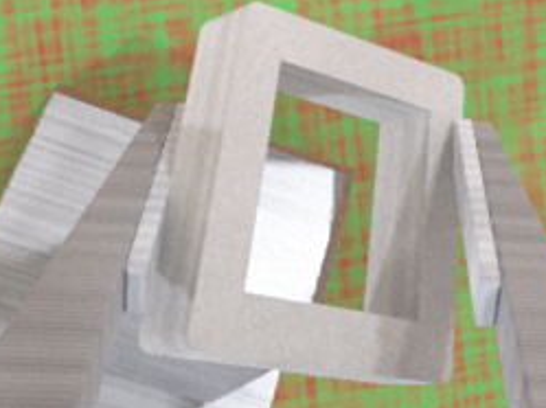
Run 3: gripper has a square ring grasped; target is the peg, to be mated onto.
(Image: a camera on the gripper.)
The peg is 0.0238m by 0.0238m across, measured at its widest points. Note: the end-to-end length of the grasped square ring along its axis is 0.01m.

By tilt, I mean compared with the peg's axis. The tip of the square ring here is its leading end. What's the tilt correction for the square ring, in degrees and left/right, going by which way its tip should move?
21° right
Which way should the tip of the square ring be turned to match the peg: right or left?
Right
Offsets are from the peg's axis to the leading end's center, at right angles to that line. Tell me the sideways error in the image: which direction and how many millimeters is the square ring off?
Right, 1.5 mm
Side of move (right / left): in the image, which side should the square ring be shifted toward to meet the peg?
Left
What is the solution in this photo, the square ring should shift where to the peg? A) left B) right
A
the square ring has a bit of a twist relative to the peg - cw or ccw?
ccw
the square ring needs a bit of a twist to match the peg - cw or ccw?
cw
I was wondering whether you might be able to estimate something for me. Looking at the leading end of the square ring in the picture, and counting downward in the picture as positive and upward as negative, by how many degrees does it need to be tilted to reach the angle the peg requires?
+5°
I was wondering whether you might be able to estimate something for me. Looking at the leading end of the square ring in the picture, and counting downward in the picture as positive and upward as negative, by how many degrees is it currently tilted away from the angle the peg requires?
-5°
